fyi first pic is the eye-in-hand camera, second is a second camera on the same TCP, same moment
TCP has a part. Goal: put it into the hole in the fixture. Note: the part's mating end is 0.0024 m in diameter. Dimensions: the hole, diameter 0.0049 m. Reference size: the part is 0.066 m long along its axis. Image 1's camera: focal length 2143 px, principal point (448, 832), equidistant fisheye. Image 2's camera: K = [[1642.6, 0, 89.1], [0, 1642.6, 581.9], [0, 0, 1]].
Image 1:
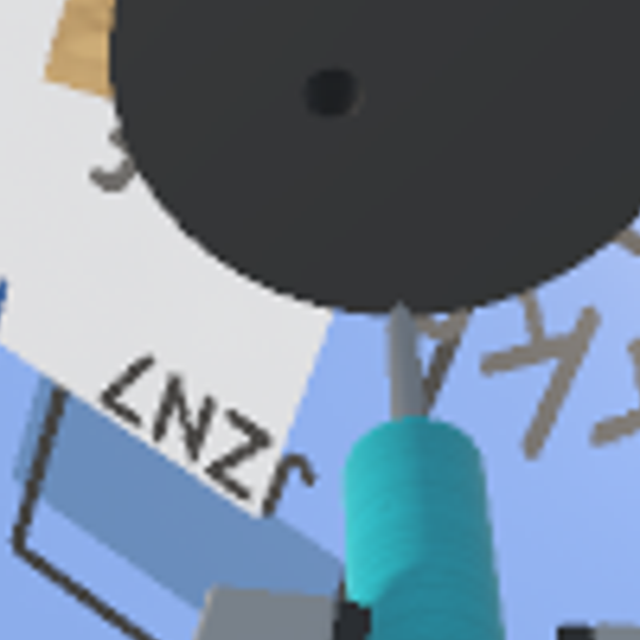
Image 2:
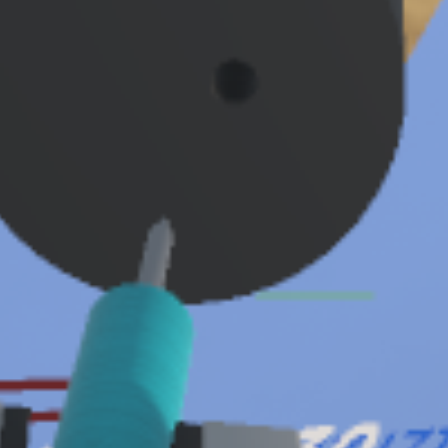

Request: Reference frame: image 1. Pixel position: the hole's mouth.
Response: (333, 94)

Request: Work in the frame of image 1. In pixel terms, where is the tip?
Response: (399, 304)

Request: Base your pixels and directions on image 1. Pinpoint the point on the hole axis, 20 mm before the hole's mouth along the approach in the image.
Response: (337, 197)

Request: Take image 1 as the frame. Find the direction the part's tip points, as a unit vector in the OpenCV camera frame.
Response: [-0.06, -0.71, 0.70]

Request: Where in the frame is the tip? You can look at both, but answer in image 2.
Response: (164, 219)

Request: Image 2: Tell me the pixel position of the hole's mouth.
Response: (233, 82)

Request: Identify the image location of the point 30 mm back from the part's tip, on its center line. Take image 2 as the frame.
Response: (130, 377)

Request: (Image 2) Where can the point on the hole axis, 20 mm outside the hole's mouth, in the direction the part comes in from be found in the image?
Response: (221, 153)

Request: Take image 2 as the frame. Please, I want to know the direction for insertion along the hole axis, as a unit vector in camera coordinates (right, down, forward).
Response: [0.13, -0.62, 0.78]

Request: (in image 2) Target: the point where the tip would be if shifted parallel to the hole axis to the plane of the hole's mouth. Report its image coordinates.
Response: (195, 78)

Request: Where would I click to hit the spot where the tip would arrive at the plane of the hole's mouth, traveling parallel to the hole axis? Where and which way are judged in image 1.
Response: (382, 95)

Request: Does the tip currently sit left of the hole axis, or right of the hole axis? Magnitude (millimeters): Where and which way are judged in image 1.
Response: Right, 4.4 mm

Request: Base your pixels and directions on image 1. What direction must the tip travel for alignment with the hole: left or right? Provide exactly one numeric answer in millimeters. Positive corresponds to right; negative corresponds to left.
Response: -4.4

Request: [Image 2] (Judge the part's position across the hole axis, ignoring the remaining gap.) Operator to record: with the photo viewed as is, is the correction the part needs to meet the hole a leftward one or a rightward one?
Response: Rightward

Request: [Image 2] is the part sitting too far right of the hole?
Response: no
